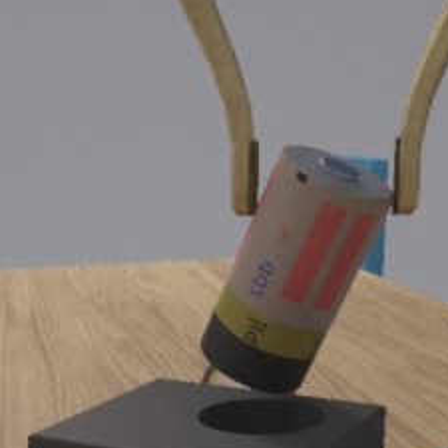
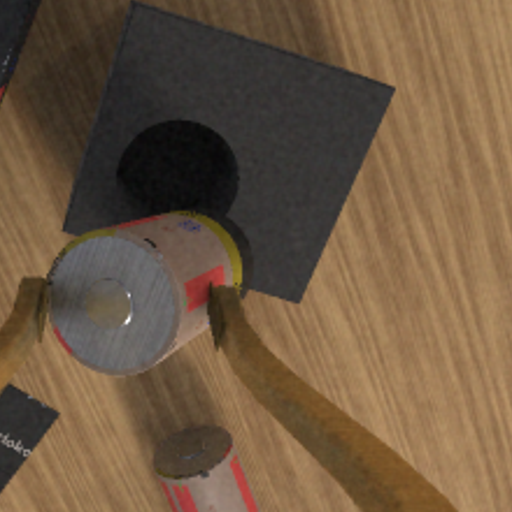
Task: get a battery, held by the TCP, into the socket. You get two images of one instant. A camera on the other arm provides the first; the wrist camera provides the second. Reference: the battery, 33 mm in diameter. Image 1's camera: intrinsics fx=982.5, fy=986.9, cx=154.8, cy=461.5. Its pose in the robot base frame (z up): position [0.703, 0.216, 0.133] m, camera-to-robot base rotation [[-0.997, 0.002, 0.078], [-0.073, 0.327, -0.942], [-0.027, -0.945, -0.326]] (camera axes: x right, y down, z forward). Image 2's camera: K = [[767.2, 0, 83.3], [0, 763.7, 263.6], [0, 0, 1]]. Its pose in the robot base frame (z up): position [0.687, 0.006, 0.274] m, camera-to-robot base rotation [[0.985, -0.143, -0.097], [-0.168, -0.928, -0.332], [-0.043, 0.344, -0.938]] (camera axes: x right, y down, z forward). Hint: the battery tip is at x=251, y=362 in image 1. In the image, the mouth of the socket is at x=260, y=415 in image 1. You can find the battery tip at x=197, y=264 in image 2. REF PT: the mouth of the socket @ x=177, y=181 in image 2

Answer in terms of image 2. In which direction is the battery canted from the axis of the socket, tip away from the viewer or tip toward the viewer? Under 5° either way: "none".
away
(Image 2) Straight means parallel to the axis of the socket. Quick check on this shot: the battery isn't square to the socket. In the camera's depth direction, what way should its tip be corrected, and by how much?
Toward the camera, 18°
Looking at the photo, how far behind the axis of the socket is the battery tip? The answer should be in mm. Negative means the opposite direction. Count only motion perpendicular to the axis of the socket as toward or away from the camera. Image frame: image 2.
23
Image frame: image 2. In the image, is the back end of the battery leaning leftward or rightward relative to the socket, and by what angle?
Leftward, 20°
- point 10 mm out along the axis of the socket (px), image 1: x=261, y=381
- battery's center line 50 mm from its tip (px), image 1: x=321, y=209
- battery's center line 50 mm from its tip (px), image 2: x=129, y=294
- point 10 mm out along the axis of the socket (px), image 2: x=179, y=189
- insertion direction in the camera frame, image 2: [0.04, -0.34, 0.94]
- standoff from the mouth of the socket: 10 mm
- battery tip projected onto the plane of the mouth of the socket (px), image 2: x=194, y=253
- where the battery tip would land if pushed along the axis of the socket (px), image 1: x=250, y=394
